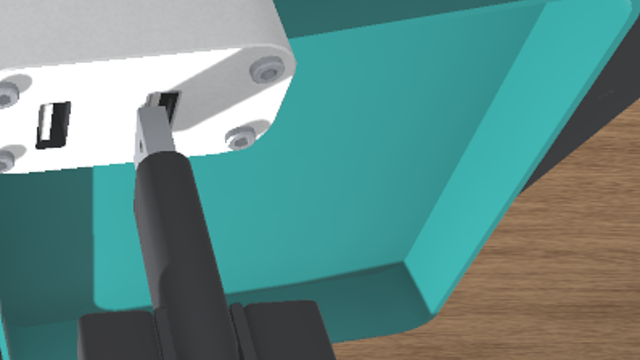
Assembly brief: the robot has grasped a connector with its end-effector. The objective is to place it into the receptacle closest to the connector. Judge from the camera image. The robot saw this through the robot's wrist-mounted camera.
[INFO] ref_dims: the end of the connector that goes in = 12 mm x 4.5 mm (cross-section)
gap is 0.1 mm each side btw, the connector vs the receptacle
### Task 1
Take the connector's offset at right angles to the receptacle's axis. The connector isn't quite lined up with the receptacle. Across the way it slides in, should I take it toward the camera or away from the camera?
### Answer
toward
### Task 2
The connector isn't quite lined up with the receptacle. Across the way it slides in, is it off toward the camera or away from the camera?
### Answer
away
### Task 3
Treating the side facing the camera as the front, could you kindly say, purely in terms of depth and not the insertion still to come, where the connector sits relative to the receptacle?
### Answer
Behind it
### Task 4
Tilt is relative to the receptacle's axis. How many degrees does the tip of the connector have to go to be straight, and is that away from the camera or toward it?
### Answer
12°, toward the camera
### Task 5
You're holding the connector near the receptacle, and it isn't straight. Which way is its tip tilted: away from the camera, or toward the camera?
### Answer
away
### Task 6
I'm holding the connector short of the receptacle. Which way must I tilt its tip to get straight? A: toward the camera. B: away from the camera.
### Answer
A
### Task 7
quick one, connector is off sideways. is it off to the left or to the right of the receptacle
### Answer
to the left
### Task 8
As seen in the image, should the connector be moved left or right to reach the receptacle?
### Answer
Right
